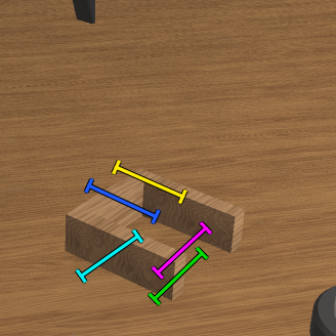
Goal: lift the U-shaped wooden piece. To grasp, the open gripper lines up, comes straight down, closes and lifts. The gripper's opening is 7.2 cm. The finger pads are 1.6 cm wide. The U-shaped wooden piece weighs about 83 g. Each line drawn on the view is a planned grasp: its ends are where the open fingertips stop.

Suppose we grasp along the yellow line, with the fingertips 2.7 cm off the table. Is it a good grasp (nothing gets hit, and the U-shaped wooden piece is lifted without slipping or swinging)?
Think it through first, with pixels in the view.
Open fingertips: [116, 167] and [182, 196]
Way in: a finger hits the U-shaped wooden piece at [179, 191].
Answer: No.
